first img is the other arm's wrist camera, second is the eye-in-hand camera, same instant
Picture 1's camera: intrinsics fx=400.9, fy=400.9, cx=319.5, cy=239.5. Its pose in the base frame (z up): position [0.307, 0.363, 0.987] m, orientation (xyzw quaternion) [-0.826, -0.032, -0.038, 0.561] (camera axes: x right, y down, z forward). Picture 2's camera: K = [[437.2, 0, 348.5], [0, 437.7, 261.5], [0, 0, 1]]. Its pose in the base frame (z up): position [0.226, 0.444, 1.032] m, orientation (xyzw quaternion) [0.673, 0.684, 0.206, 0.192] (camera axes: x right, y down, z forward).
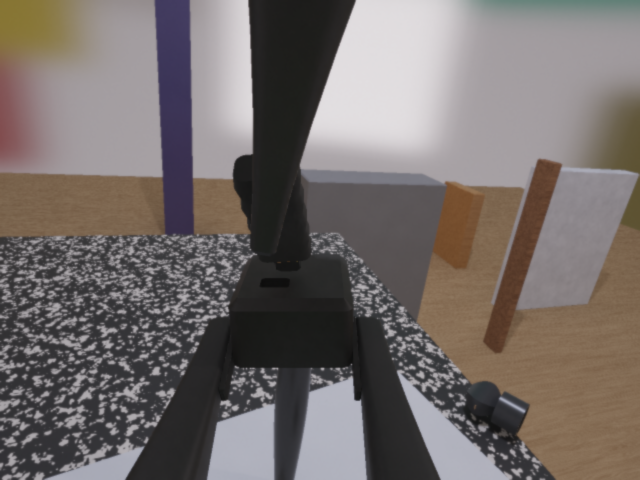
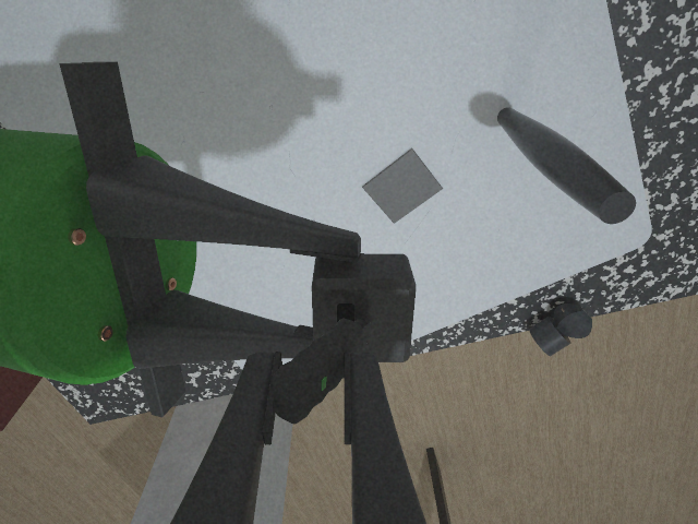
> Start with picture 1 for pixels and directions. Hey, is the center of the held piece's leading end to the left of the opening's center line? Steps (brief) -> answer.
Tip at (289, 266), opening at (274, 282)
Gap along the axis ≈ 1.6 mm
Pushed straight in, it lands at (289, 272)
Its miss has a component of 15.3 px to the right
Scale that way ≈ 4.23 px/mm
Offset = 15.3 / 4.23 = 3.6 mm
So: No

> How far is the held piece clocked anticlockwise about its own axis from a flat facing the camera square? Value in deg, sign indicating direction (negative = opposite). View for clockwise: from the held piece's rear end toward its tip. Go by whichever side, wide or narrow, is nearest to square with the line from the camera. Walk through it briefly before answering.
Across its tip, its midline runs from (281, 267) to (298, 266)
Square to the camera, that would run from (281, 268) to (297, 264)
So it's rolled about 13° clockwise
So: -13

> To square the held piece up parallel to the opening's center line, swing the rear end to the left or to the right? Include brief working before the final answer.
Tip at (289, 266)
10 mm back along its center line: (283, 242)
If it were straight, that would be at (288, 227)
The difference has a component of 5.4 px to the left
At about 4.42 px/mm, that's 5.4 / 4.42 = 1.2 mm
Its rear end leans asin(1.2 / 10) = 7° that way, so its tip points to the right
So: Right

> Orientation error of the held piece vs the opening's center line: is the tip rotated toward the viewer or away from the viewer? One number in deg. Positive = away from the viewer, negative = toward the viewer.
32

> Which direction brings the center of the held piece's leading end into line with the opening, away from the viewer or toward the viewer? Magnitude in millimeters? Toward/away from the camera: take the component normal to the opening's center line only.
Toward, 4.8 mm
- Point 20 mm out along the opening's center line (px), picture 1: (270, 199)
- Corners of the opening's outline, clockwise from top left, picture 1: (261, 278), (290, 278), (288, 287), (258, 287)
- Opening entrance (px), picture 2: (345, 314)
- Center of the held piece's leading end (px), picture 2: (365, 327)
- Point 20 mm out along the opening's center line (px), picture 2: (346, 364)
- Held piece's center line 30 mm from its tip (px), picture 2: (294, 390)
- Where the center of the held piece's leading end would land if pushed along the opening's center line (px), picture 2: (365, 324)

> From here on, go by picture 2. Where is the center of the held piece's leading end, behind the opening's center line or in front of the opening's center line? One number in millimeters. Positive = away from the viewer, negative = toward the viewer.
3.3

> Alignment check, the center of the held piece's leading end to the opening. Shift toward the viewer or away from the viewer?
Toward
